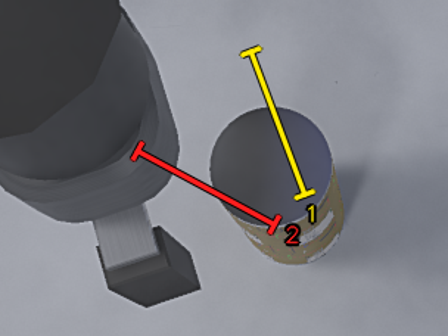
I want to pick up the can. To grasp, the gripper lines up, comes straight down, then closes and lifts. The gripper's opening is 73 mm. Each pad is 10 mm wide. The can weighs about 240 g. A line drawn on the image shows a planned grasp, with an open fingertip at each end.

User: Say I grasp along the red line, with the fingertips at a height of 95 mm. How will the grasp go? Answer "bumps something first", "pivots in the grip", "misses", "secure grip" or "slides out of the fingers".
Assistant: bumps something first
